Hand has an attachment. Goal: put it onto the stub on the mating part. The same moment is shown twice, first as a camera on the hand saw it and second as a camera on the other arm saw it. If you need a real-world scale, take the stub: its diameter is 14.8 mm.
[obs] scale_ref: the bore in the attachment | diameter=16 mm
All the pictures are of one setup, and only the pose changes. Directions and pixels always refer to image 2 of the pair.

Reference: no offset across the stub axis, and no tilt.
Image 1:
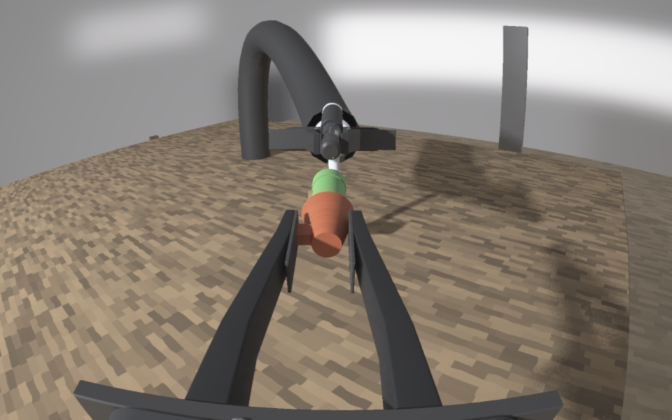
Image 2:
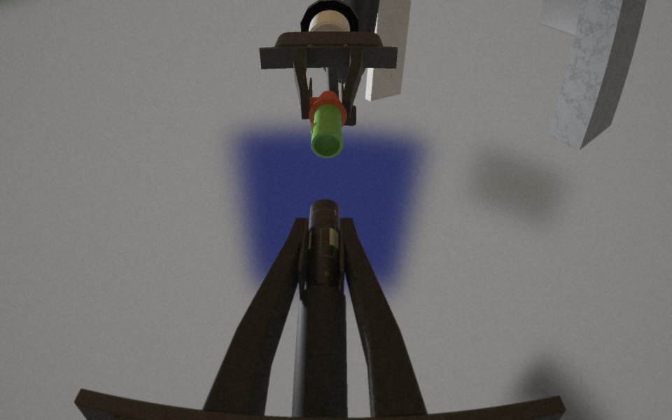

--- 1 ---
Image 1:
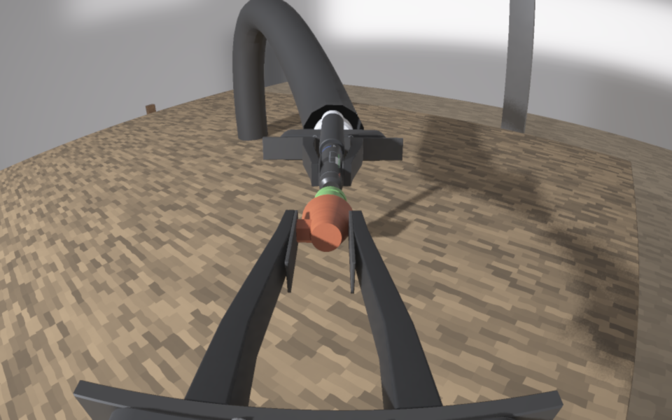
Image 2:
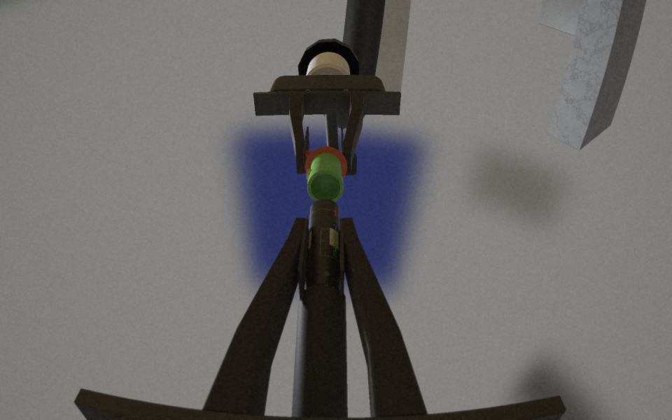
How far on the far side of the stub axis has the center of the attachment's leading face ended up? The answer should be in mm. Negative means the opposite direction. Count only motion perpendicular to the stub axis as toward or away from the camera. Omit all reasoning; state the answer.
-0.4
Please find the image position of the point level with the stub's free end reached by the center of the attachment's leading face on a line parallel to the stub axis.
(324, 206)
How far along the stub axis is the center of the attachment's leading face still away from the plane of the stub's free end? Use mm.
14.7 mm

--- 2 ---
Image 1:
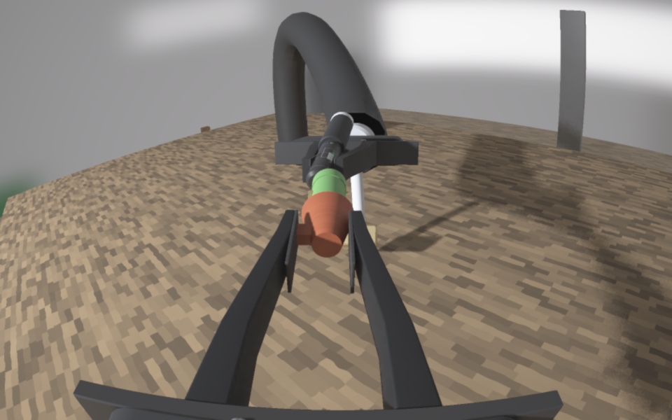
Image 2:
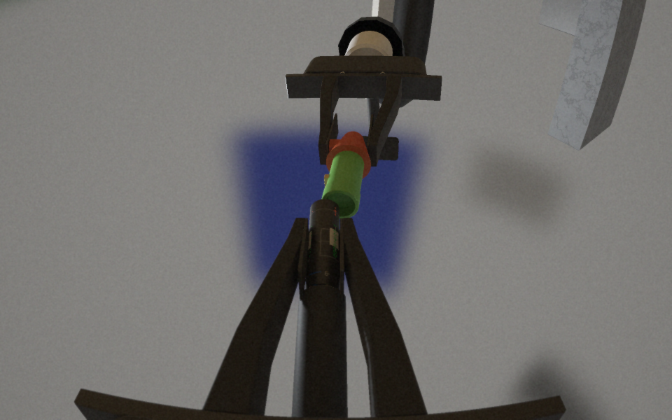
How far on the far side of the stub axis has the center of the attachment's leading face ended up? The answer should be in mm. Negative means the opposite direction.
0.0
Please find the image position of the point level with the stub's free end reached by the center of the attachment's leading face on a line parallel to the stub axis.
(339, 207)
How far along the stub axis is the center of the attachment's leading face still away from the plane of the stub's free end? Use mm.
1.6 mm
